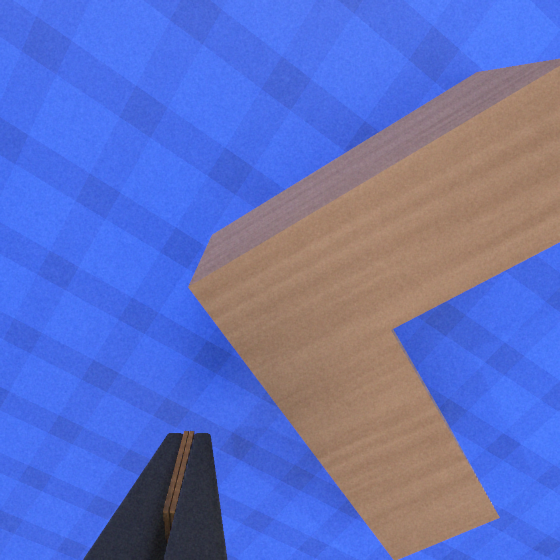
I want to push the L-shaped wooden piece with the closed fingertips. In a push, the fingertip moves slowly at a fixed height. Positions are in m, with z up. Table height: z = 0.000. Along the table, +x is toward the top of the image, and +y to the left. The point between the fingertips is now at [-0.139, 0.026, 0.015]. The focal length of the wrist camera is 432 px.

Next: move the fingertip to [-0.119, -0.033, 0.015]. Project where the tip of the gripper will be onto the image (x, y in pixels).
[419, 383]

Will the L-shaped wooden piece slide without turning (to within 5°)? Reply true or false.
false

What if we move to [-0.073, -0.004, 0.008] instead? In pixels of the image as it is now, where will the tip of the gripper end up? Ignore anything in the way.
[306, 192]
